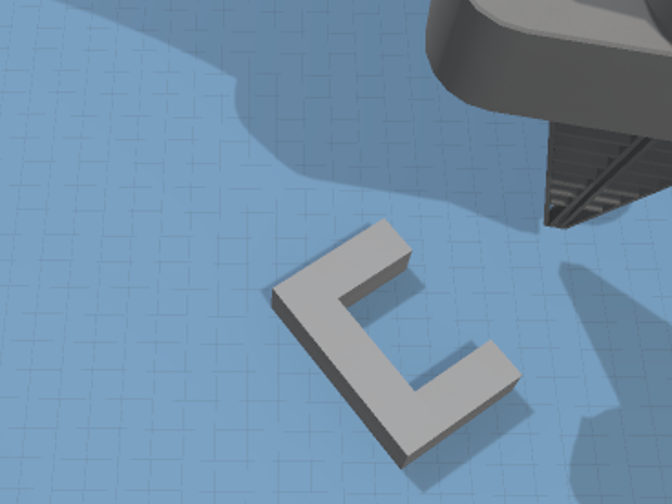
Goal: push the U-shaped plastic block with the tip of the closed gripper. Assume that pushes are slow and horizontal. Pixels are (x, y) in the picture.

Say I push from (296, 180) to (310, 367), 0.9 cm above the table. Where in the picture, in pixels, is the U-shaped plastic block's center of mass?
(381, 347)

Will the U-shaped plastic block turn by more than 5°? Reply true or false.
true
